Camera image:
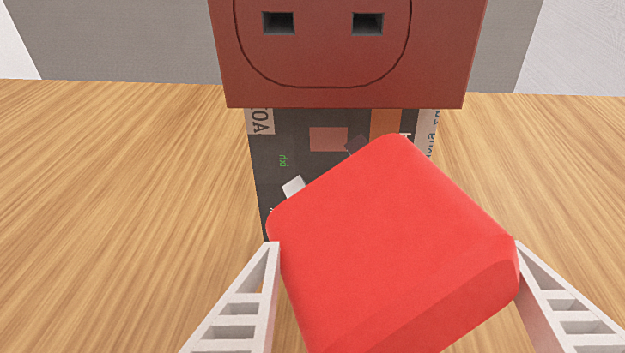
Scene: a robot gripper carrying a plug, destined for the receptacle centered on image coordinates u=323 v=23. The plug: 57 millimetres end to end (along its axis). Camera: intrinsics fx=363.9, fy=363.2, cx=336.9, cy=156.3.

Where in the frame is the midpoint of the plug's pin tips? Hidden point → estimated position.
(323,163)
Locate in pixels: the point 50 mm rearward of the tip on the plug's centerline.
(413,301)
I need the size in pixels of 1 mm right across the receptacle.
4.0
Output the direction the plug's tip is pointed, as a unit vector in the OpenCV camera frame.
[-0.38, -0.53, 0.76]
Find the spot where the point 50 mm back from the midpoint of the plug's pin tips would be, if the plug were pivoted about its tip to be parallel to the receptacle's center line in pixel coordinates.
(321,322)
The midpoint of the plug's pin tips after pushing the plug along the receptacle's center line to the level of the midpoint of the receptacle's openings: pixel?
(324,153)
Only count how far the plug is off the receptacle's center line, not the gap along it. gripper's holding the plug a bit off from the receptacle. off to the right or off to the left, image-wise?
to the right
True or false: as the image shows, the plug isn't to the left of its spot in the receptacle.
True
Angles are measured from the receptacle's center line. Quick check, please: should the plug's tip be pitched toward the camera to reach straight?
Yes
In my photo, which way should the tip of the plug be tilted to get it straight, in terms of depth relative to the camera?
Toward the camera
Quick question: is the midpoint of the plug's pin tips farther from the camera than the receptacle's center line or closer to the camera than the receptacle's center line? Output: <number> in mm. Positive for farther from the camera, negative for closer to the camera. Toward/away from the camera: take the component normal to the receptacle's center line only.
40
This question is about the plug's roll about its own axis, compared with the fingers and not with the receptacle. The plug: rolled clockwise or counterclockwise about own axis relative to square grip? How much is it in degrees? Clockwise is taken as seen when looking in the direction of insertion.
counterclockwise, 27°
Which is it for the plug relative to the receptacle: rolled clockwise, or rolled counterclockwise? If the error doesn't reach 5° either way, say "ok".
counterclockwise
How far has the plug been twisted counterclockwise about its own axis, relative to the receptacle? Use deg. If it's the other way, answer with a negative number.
27
